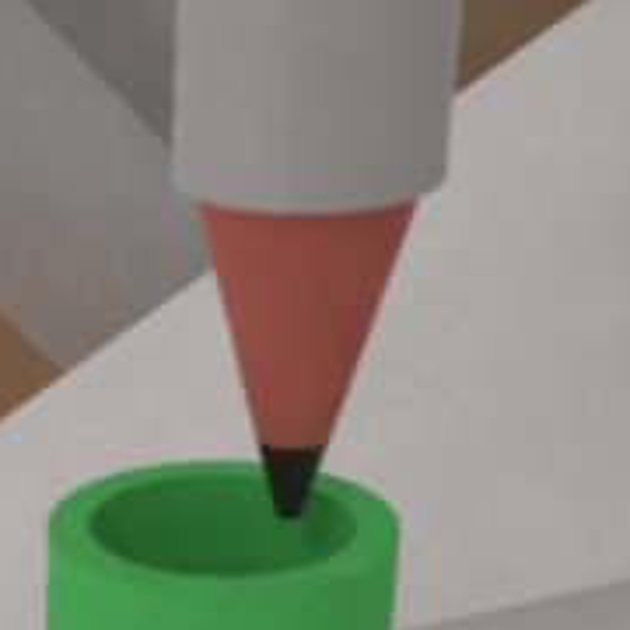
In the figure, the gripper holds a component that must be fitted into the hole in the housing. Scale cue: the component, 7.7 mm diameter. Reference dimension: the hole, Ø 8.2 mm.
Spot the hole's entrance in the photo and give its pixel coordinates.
[221, 523]
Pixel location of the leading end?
[288, 515]
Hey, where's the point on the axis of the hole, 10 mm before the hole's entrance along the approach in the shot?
[235, 205]
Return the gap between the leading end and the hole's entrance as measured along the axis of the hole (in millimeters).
0.2 mm
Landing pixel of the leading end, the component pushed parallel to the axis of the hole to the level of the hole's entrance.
[288, 519]
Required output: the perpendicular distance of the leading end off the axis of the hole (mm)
2.1 mm
